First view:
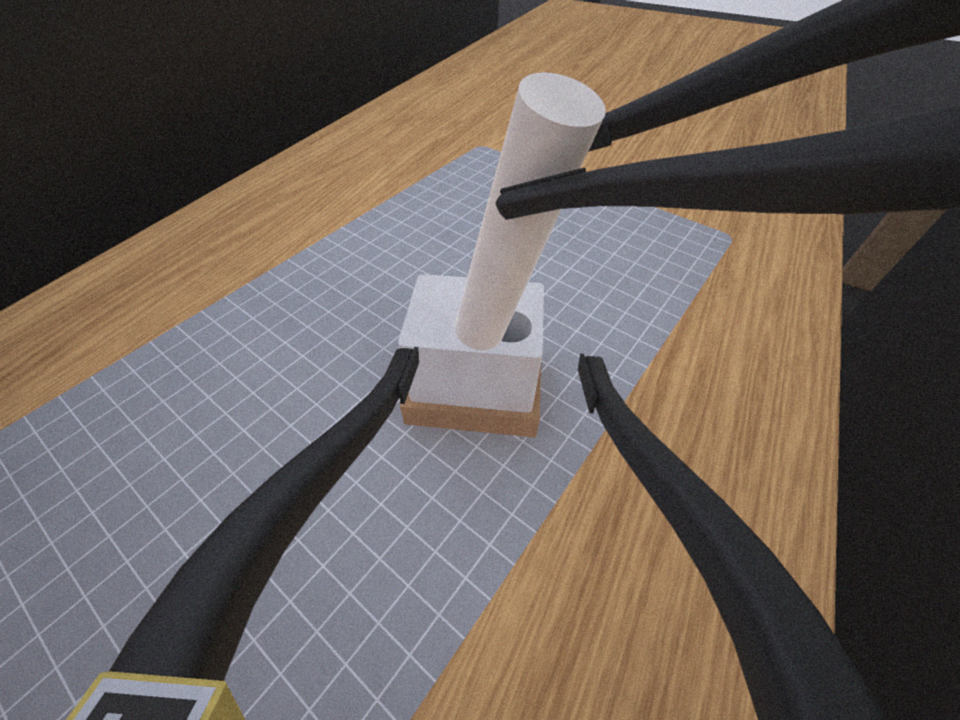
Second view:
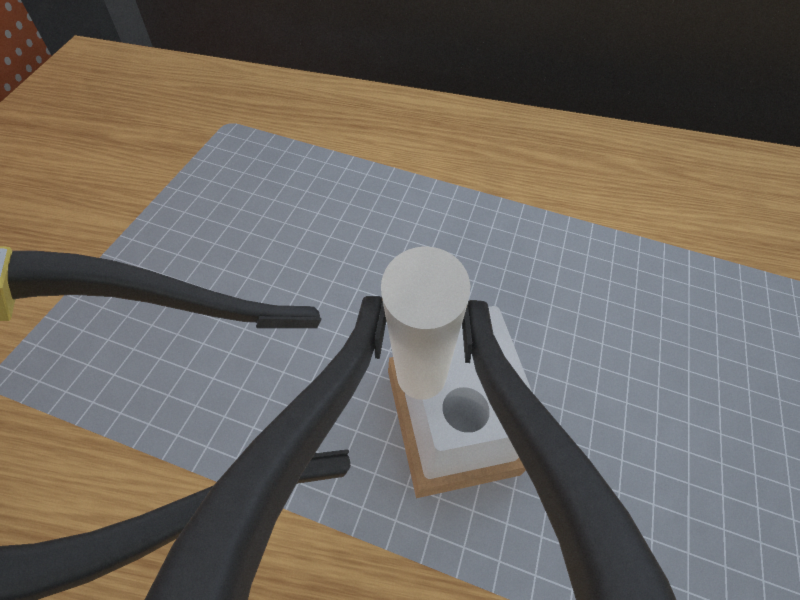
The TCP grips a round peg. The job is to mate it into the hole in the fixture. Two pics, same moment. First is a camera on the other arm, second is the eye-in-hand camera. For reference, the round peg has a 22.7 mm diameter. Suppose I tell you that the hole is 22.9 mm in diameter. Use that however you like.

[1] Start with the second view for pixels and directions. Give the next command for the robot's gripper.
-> Swing the round peg's back end 14° further from the camera, pivoting on its tip. Shift the round peg 25 mm to the right and 1 mm nearer to the camera. Then guide it straight in.
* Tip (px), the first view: [479, 328]
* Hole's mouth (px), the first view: [509, 325]
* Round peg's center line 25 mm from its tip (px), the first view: [491, 295]
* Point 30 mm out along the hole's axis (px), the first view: [513, 281]
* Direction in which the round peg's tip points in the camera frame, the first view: [-0.19, 0.50, 0.85]
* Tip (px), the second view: [421, 374]
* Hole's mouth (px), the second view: [466, 409]
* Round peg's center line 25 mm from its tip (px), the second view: [422, 361]
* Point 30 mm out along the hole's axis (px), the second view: [477, 383]
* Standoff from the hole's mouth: 18 mm
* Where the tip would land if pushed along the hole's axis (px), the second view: [418, 390]
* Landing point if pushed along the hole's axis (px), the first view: [479, 353]

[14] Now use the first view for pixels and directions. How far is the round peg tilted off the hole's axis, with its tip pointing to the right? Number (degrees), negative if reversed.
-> -12

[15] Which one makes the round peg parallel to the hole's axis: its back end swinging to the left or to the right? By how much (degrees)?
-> 12° left
